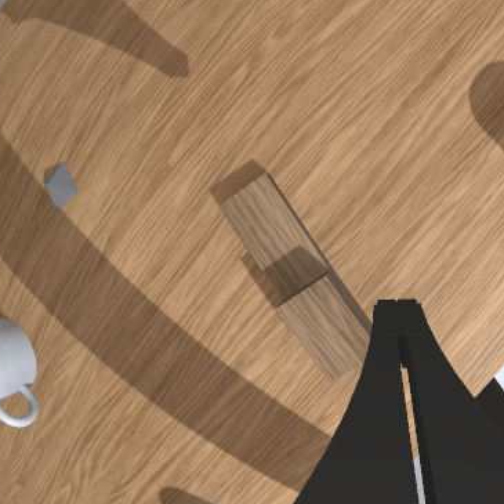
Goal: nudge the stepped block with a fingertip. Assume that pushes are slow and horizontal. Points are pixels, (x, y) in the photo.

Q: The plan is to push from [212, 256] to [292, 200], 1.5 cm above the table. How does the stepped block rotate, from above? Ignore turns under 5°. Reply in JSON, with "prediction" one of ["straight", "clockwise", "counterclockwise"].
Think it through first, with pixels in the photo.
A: In the photo, it goes mostly right.
The center of mass is at [311, 293].
The push's line passes above the center of mass.
Pushing right, above the center of mass, turns it clockwise.
Answer: {"prediction": "clockwise"}
